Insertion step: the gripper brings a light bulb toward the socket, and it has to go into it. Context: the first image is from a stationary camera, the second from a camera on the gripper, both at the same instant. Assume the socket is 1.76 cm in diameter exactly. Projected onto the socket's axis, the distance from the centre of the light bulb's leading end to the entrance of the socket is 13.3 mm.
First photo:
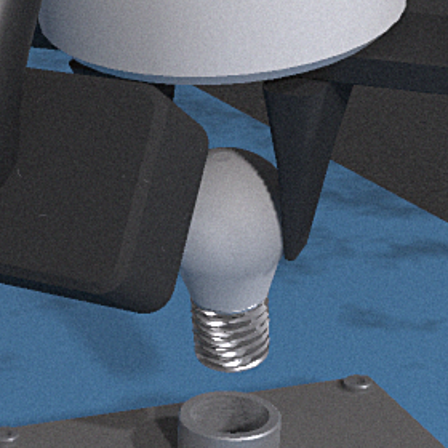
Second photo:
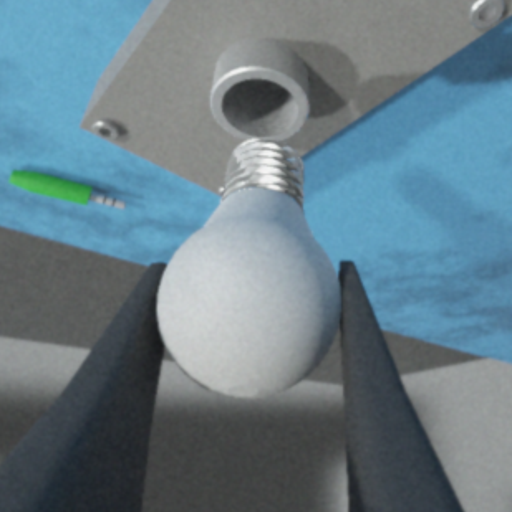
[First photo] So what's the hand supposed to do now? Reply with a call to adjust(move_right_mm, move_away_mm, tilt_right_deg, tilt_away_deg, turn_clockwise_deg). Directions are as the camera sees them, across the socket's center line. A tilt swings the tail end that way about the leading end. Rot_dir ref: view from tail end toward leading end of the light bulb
adjust(0.1, -4.8, 4, 11, 0)

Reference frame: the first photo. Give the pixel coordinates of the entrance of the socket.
(229, 413)

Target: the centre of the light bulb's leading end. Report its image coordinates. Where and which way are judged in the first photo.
(231, 351)

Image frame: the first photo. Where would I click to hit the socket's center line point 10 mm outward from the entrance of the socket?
(231, 374)

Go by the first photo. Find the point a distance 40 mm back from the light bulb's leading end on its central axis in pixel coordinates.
(224, 197)

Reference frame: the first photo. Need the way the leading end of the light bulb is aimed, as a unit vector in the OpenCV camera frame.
[0.14, 0.81, 0.57]

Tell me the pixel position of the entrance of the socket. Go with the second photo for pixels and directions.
(260, 110)

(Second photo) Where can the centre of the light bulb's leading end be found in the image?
(266, 166)

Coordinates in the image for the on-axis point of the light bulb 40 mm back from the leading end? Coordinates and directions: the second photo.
(249, 327)

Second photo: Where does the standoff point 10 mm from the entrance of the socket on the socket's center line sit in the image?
(257, 142)

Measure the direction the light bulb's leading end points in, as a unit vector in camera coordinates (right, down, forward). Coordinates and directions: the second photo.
[-0.01, -0.73, 0.69]

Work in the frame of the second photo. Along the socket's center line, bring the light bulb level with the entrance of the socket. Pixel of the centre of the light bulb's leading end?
(269, 124)

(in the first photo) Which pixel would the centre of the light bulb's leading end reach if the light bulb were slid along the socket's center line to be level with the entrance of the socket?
(229, 403)

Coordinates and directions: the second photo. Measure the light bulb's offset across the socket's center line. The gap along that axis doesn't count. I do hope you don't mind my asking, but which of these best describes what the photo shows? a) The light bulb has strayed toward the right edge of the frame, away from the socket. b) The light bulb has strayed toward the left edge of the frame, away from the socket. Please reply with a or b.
a

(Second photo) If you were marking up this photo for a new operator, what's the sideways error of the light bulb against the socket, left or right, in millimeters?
Right, 2.4 mm
